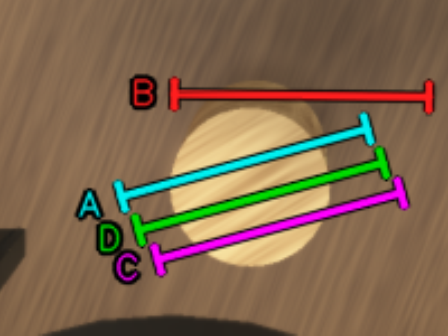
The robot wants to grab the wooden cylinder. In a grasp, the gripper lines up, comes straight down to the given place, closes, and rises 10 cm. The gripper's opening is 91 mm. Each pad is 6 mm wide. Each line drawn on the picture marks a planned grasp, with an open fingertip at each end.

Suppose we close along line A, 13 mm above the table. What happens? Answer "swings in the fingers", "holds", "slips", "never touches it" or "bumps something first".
holds
